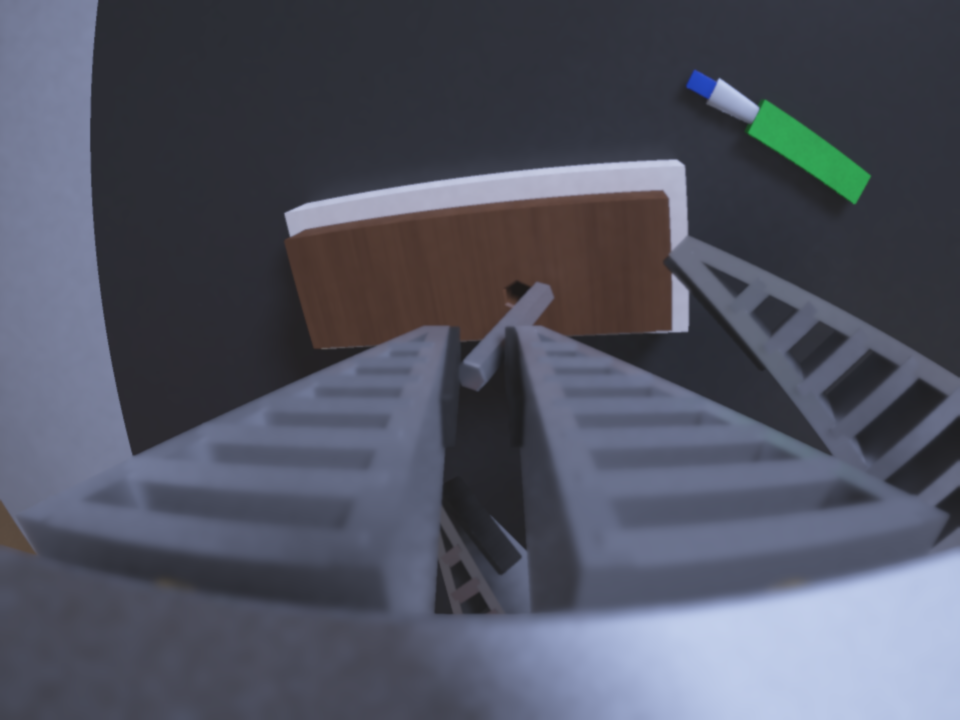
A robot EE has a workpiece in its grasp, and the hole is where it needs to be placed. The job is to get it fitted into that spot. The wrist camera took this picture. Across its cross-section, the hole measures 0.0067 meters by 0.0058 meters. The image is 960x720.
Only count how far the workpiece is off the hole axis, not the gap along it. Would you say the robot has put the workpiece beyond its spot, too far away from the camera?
No

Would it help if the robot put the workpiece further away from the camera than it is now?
Yes

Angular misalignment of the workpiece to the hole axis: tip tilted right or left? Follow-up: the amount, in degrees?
Right, 11°

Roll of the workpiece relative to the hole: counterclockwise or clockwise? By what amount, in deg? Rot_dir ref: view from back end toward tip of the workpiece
Counterclockwise, 15°

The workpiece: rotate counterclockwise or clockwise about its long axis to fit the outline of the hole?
Clockwise

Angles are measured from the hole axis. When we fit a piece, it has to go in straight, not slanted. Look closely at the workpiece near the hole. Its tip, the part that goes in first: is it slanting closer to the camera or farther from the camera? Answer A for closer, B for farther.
A

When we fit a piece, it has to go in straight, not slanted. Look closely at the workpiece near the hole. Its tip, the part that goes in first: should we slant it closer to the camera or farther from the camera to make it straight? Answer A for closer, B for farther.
B
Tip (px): [541, 293]
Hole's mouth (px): [518, 295]
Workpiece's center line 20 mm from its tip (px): [510, 329]
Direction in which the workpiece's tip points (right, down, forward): [0.40, -0.47, 0.79]
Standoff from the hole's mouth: 1 mm
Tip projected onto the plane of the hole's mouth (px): [542, 291]
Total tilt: 12°
